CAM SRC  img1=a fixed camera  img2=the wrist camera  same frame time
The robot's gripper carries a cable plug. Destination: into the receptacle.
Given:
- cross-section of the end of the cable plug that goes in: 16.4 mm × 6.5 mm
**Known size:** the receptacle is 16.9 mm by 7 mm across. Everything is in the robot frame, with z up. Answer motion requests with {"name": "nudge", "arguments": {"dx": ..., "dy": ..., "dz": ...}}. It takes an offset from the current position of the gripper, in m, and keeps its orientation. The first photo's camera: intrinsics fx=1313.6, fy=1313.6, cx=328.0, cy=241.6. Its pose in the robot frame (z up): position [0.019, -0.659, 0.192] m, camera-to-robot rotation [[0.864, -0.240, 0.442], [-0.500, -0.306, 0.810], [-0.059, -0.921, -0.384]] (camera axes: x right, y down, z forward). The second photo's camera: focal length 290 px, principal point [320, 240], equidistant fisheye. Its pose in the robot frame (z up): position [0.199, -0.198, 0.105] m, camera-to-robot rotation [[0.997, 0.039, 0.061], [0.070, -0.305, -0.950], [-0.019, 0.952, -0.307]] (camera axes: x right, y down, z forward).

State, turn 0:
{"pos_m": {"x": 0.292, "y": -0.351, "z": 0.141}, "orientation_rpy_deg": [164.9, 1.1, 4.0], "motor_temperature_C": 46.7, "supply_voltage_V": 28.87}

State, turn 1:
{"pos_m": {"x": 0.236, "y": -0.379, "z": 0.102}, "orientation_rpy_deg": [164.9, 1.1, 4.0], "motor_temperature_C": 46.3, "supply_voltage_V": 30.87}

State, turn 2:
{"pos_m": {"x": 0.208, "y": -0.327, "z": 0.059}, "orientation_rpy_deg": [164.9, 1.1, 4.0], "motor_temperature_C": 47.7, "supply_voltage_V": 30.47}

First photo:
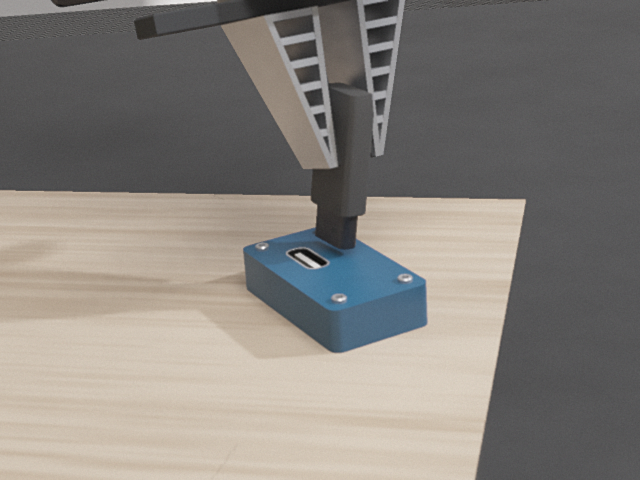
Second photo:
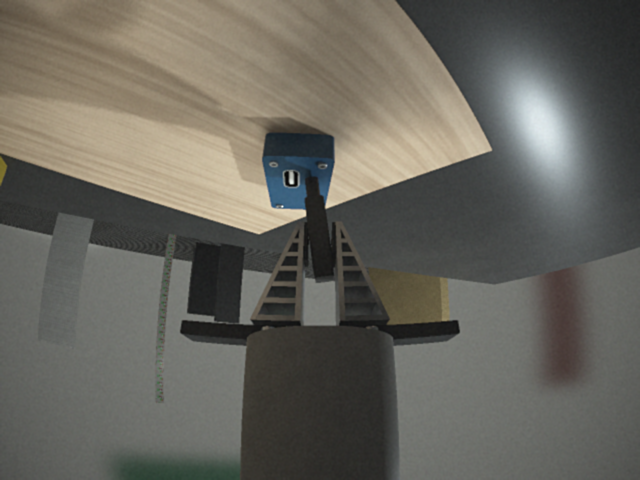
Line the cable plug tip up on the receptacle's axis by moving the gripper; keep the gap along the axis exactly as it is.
{"name": "nudge", "arguments": {"dx": -0.010, "dy": -0.001, "dz": 0.000}}
